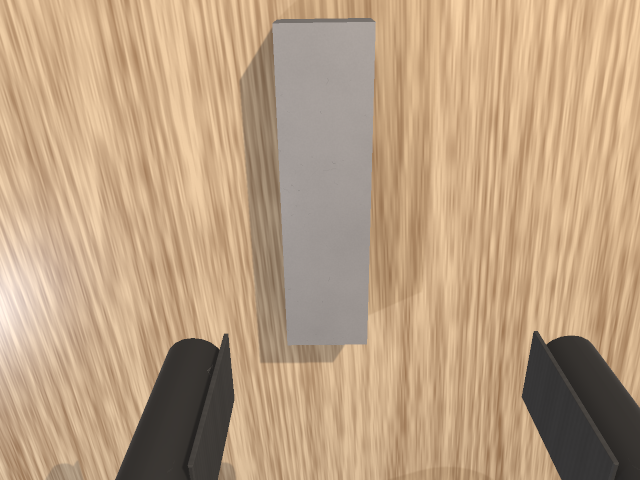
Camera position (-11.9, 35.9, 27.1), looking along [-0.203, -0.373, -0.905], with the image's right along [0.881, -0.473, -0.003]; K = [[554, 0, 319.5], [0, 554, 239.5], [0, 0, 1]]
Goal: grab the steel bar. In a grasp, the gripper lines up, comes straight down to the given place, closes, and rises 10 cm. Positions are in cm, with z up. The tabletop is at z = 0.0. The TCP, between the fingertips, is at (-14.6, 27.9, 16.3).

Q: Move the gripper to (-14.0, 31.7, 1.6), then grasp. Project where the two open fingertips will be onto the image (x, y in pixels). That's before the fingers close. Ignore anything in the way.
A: (246, 97) and (402, 95)

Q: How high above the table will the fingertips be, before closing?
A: 1.6 cm

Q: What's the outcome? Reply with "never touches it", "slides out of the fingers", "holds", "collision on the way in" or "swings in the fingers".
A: swings in the fingers
